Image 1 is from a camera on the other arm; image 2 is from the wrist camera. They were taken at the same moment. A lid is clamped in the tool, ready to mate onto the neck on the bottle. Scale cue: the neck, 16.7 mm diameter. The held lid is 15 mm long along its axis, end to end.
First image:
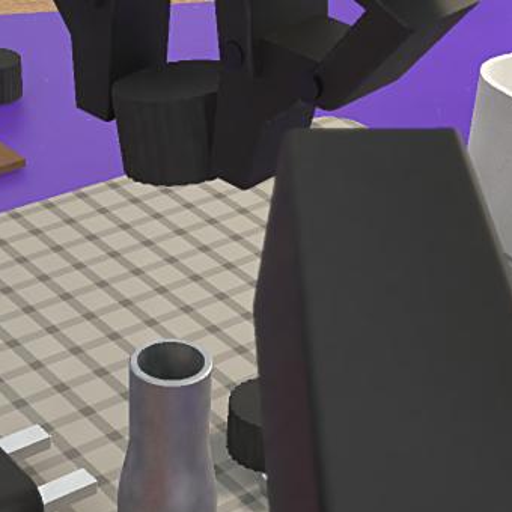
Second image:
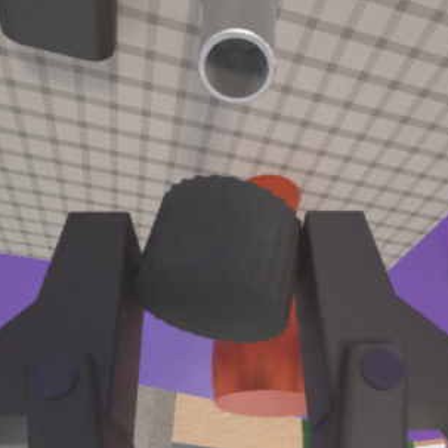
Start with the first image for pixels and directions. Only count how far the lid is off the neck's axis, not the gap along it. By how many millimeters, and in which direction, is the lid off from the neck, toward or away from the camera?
2 mm away from the camera
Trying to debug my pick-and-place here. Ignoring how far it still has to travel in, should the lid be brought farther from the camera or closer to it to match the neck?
Closer
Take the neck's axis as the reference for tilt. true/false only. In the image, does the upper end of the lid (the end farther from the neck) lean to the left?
true
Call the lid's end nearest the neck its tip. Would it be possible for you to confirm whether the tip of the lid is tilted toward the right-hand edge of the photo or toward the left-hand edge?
It is tilted toward the right-hand edge.
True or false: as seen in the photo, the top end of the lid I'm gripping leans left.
True
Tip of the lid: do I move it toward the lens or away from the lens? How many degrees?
Away from the lens, 6°
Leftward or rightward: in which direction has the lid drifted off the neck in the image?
Rightward
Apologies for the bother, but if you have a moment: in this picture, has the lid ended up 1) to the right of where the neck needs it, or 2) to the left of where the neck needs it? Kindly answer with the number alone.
1
